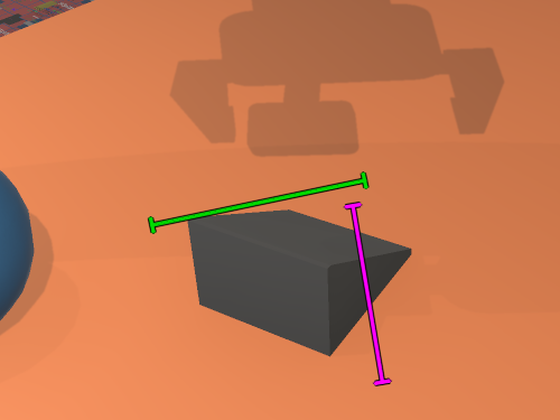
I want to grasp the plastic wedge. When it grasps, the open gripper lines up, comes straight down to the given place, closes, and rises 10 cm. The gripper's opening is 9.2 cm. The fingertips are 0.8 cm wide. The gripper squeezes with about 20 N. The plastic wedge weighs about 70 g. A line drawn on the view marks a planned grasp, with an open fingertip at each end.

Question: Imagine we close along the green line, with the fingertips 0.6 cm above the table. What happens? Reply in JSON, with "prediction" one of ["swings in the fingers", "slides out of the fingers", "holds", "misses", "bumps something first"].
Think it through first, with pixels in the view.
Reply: Open fingertips: [152, 225] and [364, 180]
Way in: clear.
Between the pads: nothing. They close 0.5 cm to the side of it.
Answer: {"prediction": "misses"}
